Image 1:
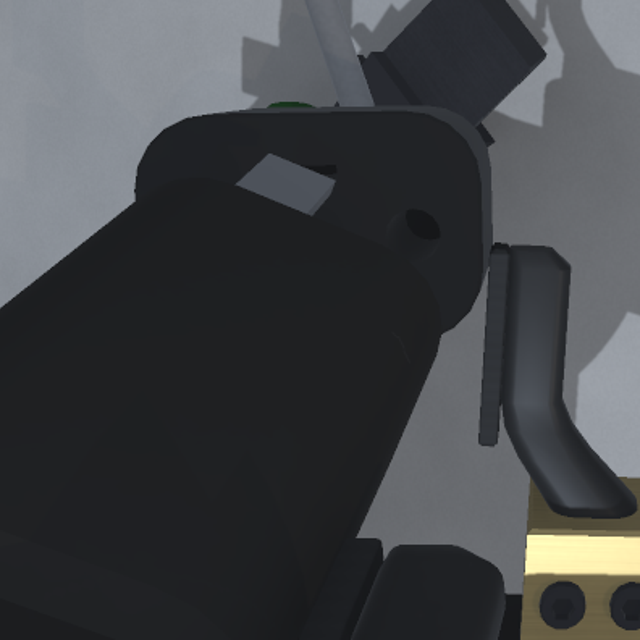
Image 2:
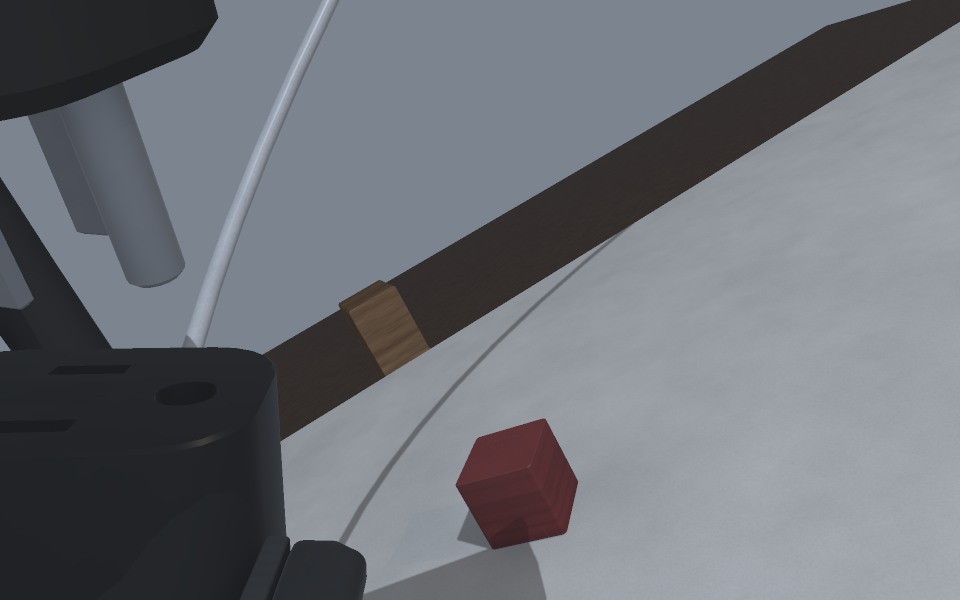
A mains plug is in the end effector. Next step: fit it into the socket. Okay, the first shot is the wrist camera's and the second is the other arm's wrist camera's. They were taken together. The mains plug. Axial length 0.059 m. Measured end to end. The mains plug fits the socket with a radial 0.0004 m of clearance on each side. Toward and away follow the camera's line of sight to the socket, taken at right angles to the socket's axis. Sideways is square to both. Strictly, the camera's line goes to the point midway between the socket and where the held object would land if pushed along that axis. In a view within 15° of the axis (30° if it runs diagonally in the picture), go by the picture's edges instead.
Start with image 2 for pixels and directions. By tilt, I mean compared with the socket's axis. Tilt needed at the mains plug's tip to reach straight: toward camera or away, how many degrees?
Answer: Toward, 11°
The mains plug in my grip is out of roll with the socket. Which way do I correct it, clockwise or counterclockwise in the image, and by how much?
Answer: Counterclockwise, by 24°.
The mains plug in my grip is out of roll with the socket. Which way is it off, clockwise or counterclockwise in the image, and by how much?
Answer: Clockwise, by 24°.
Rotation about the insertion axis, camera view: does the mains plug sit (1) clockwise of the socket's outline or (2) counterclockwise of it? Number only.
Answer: 1
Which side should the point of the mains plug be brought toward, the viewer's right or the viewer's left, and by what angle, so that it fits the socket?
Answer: The viewer's left, 13°
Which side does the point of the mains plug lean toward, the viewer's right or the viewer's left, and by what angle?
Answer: The viewer's right, 13°
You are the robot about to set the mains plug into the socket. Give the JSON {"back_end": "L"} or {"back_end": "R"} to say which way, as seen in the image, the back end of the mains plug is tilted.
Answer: {"back_end": "L"}
